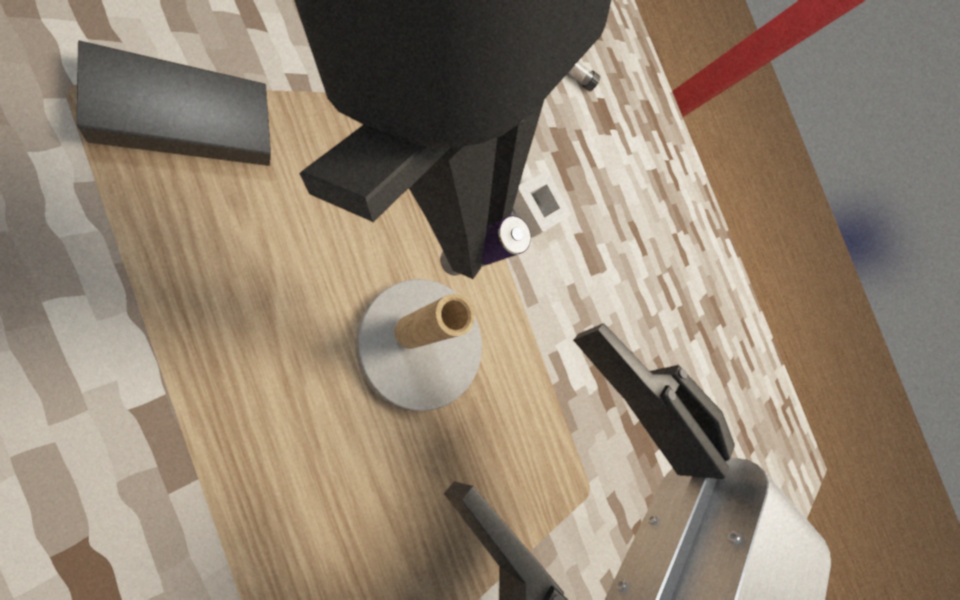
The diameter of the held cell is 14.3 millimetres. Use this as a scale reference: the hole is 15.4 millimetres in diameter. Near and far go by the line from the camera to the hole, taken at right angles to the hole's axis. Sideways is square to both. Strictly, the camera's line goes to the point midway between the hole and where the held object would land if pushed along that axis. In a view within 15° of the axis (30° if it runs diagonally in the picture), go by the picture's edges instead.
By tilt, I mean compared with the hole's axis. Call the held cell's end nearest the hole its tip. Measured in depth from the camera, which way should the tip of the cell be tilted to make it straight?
Toward the camera
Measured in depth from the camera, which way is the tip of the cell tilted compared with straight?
Away from the camera
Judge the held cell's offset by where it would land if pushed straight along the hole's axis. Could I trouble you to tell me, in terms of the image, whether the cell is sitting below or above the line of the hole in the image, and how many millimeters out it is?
Above, 23.7 mm
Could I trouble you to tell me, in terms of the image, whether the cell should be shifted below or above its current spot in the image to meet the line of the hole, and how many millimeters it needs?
Below, 23.7 mm
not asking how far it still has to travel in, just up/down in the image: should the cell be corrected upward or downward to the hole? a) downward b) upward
a
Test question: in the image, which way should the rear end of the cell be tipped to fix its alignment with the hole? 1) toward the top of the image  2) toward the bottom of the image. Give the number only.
1
